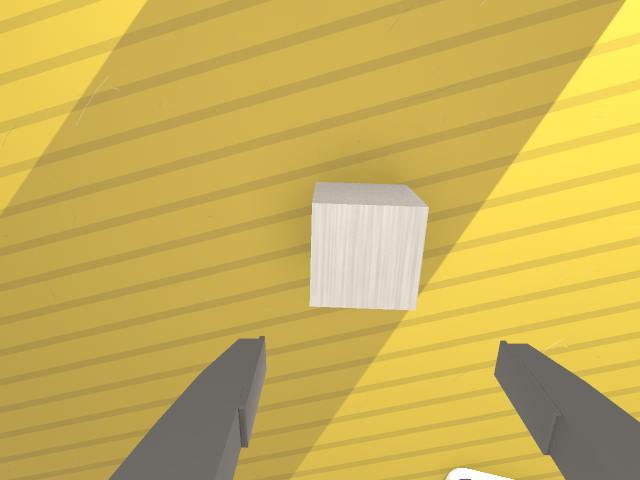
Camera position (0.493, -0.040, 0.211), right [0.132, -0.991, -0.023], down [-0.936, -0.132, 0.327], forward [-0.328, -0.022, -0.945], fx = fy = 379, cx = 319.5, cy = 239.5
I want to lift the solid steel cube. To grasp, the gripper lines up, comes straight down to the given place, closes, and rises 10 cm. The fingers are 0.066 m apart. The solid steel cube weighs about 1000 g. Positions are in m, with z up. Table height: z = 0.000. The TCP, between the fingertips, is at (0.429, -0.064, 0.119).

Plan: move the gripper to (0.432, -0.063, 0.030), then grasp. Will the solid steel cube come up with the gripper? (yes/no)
yes

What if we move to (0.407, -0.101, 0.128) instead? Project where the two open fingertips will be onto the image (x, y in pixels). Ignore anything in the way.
(382, 452) and (616, 458)

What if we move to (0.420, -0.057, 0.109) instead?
(244, 354) and (452, 359)

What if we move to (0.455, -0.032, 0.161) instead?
(35, 351) and (451, 359)

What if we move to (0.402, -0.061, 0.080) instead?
(266, 349) and (429, 352)
